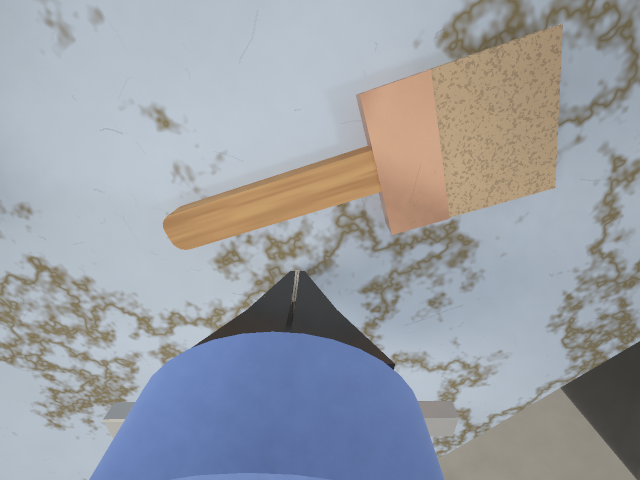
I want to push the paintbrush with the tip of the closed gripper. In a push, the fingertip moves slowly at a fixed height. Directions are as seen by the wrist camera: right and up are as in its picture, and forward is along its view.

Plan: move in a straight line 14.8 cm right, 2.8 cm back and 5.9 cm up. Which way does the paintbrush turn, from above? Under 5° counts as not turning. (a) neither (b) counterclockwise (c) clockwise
a
